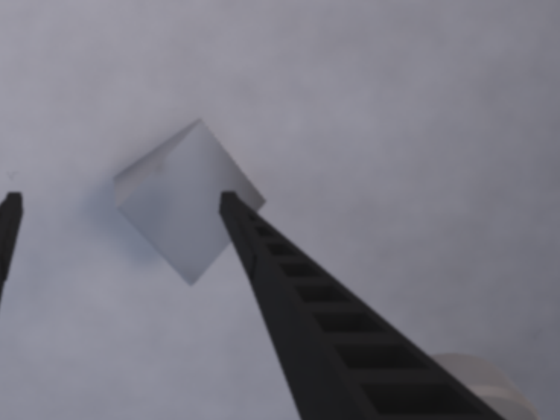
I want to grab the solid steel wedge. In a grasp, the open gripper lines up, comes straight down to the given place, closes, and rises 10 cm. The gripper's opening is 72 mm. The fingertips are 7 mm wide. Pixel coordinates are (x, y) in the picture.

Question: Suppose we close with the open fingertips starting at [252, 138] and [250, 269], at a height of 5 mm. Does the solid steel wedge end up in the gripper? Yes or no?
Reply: No
